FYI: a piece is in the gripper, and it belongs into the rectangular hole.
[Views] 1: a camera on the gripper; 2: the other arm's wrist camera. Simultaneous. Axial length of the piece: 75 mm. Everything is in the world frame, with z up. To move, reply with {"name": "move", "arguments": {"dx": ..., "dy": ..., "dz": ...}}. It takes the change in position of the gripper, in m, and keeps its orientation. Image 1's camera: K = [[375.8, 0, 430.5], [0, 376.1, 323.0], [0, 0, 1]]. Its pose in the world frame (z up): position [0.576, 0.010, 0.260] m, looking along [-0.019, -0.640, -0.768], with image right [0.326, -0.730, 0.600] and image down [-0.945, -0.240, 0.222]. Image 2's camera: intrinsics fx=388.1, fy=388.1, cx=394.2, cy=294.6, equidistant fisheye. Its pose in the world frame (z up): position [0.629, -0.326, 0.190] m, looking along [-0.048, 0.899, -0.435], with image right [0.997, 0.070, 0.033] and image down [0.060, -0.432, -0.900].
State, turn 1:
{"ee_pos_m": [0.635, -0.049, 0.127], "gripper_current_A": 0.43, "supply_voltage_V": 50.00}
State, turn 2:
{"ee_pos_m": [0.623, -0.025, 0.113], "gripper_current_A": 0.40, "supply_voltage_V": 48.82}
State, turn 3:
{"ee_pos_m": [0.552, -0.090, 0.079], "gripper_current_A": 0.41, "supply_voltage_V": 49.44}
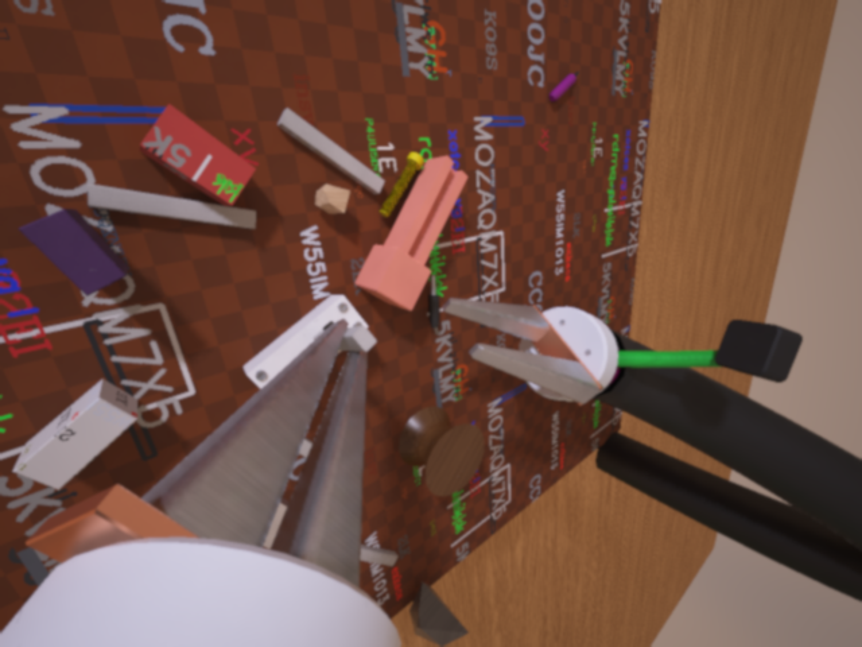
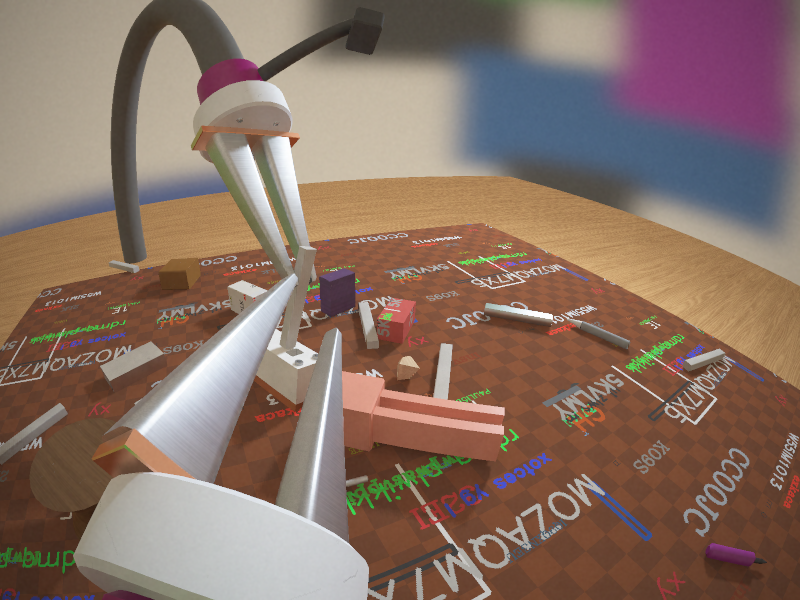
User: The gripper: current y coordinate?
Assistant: -0.090 m
